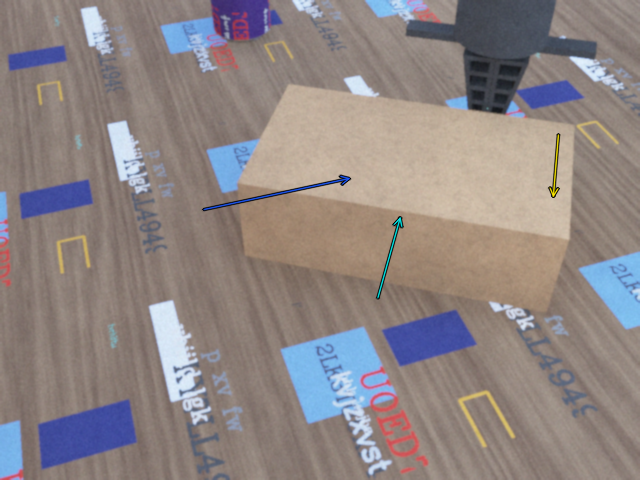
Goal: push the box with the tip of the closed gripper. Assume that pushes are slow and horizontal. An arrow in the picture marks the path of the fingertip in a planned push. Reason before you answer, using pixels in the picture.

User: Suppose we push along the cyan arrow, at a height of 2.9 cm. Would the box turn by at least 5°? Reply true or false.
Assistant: Center of mass: [408, 190]
Path: [377, 297] to [400, 218]
Looking along the push, its line passes 0.1 cm left of the center of mass.
That leaves almost no lever to turn it.
Answer: false
